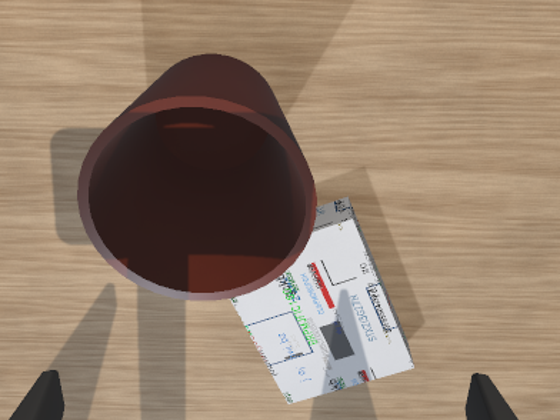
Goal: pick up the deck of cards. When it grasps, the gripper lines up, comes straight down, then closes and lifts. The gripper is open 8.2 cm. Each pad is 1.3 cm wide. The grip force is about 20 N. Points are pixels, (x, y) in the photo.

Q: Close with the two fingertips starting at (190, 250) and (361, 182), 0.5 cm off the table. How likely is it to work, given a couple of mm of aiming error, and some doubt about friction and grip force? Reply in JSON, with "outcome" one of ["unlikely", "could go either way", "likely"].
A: {"outcome": "unlikely"}
